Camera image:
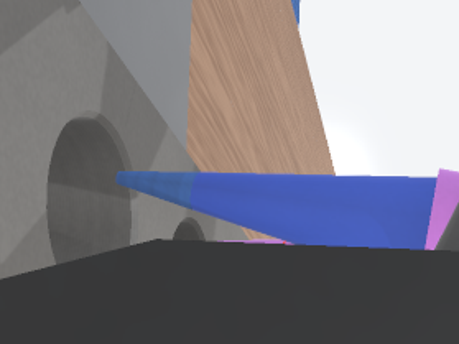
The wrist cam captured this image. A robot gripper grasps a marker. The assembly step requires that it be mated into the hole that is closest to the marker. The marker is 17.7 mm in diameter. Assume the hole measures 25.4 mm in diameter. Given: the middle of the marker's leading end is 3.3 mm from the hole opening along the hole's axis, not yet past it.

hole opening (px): (99, 211)
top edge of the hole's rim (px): (93, 117)
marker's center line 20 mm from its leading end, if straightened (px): (271, 175)
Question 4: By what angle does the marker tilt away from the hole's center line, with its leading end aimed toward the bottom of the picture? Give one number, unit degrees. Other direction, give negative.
-11
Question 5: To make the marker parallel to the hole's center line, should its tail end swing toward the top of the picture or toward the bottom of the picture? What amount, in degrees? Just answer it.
up, 11°
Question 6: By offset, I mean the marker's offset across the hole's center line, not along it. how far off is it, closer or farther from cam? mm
closer, 1.3 mm
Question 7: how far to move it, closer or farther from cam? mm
farther, 1.3 mm
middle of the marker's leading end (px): (119, 177)
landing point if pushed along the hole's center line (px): (93, 178)
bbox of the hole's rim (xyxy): [50, 117, 136, 304]
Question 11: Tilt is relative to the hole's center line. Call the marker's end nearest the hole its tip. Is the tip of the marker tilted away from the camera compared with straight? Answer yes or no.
yes
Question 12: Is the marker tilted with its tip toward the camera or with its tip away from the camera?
It's tilted 3° with its tip away from the camera.
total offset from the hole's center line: 4.7 mm
